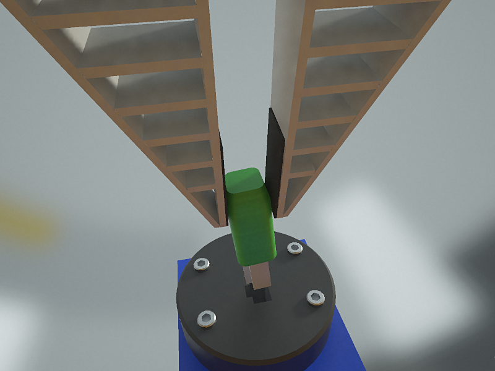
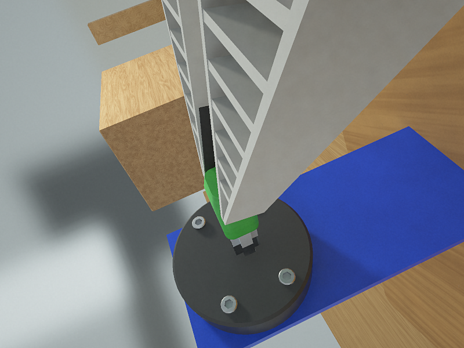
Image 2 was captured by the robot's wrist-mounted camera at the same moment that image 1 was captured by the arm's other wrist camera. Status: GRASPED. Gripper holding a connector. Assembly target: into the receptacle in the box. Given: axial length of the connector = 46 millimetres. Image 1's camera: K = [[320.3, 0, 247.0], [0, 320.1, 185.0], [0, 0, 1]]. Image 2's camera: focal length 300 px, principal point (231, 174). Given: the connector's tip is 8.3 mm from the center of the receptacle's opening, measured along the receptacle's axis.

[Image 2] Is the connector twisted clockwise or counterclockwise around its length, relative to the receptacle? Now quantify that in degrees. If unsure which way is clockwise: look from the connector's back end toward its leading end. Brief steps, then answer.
Across its leading end, its midline runs from (230, 240) to (254, 229)
Matched to the receptacle, that would run from (230, 240) to (254, 229)
So it's rolled about 0°
=> 0°
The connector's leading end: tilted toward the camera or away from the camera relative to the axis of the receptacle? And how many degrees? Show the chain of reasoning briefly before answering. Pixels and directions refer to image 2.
Leading end at (242, 234)
10 mm back along its center line: (239, 225)
If it were straight, that would be at (238, 224)
The difference has a component of 1.9 px toward the camera
At about 2.15 px/mm, that's 1.9 / 2.15 = 0.9 mm
Its back end leans asin(0.9 / 10) = 5° that way, so its leading end points away from the camera
=> 5° away
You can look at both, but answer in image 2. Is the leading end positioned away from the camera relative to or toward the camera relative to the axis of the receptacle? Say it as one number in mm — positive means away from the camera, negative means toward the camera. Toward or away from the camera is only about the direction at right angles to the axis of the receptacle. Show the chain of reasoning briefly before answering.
Image 2: leading end at (242, 234), receptacle at (245, 243)
Image 1: leading end at (259, 275), receptacle at (259, 289)
Let g be the gap along the axis, d the offset away from image 2's camera, and s the offset to the right in image 2
s ≈ 0.0 mm
In image 2 it looks 3.7 mm out along the axis: 0.44 g + 0.9 d = 3.7
In image 1 it looks 4.9 mm out along the axis: 0.59 g + 0.09 d - 0.8 s = 4.9
Solving: g = 8.3 mm, d = 0.1 mm
=> 0.1
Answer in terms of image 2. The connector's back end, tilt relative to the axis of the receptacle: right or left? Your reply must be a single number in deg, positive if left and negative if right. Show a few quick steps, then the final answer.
Leading end at (242, 234)
10 mm back along its center line: (239, 225)
If it were straight, that would be at (238, 224)
The difference has a component of 0.4 px right
At about 2.45 px/mm, that's 0.4 / 2.45 = 0.2 mm
Its back end leans asin(0.2 / 10) = 1° that way, so its leading end points left
=> -1
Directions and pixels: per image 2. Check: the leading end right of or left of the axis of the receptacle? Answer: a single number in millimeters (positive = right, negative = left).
0.0
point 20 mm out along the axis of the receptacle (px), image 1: (258, 254)
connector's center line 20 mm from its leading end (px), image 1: (253, 240)
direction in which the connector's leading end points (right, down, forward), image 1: [0.13, 0.79, 0.60]
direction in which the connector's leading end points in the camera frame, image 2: [0.15, 0.54, 0.82]
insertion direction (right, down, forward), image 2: [0.19, 0.61, 0.77]
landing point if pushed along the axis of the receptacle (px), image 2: (245, 243)
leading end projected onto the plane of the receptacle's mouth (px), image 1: (259, 289)
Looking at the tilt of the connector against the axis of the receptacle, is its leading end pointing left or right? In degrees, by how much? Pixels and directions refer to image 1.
5° right
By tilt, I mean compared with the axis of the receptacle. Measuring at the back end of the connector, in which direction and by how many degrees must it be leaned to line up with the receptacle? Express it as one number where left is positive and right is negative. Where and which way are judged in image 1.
-5°
